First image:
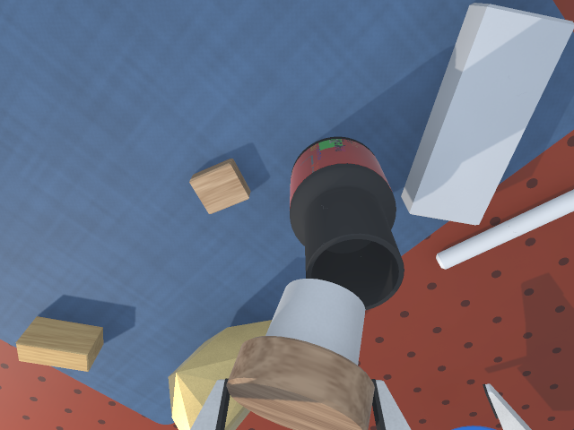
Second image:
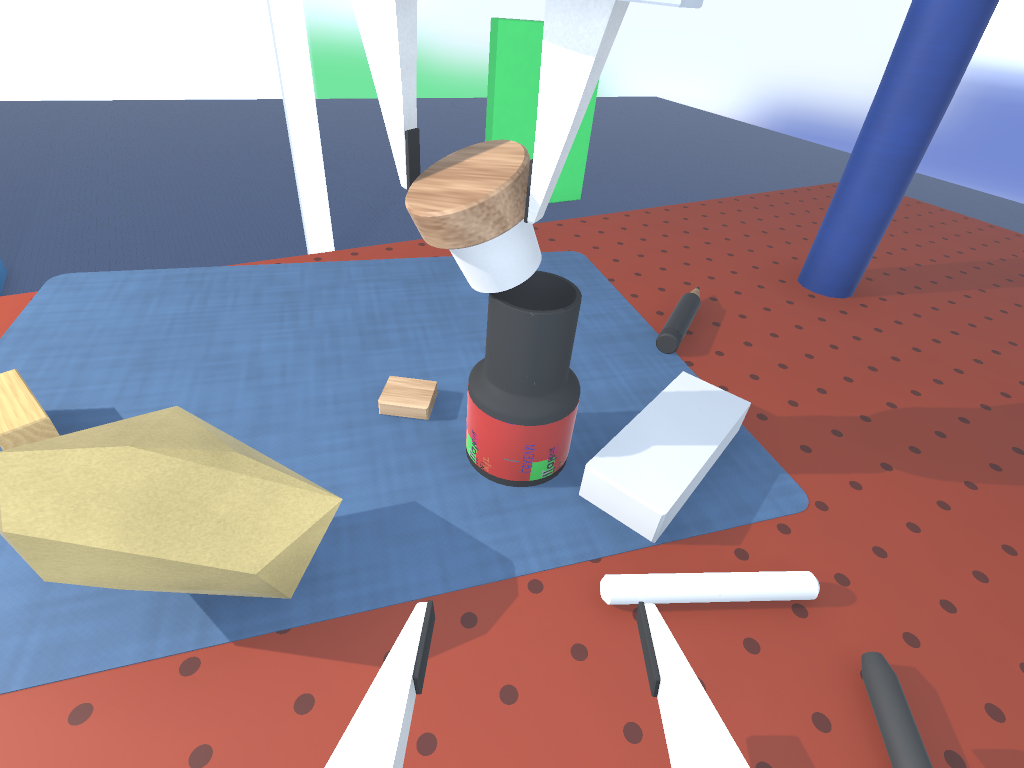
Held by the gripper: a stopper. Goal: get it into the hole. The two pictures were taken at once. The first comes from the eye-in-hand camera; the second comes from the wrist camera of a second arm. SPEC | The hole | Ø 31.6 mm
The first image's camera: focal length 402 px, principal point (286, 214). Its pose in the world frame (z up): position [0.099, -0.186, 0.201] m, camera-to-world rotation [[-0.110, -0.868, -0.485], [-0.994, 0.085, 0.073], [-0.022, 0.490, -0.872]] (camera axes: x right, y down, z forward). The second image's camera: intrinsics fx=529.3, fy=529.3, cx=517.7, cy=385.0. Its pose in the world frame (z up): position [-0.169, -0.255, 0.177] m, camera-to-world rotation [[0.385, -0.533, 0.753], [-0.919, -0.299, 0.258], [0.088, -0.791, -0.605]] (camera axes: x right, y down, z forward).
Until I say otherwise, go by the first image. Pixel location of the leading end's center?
(324, 302)

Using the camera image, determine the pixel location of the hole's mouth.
(354, 275)

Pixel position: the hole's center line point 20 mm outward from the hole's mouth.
(362, 314)

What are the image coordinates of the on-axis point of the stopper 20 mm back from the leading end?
(309, 356)

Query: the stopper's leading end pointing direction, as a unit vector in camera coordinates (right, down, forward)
[0.29, -0.74, 0.61]

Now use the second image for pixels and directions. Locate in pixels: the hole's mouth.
(535, 290)

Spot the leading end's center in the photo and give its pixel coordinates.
(504, 267)

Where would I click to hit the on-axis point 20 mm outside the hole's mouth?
(541, 240)

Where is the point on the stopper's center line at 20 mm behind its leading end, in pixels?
(484, 221)

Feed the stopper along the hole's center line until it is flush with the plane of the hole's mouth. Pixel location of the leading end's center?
(502, 286)

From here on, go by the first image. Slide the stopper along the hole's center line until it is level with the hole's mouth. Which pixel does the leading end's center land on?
(322, 287)

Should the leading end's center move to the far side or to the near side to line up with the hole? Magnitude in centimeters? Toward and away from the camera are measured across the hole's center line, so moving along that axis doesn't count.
Near side, 0.4 cm

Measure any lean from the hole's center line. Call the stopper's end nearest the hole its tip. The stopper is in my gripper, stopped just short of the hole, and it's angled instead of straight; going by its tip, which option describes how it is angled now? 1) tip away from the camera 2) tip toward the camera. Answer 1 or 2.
2

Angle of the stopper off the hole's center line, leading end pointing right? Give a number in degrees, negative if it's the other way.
19.2

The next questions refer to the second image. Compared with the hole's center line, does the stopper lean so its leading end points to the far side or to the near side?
Far side

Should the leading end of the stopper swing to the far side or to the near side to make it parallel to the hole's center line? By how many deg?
Near side, 11.7°
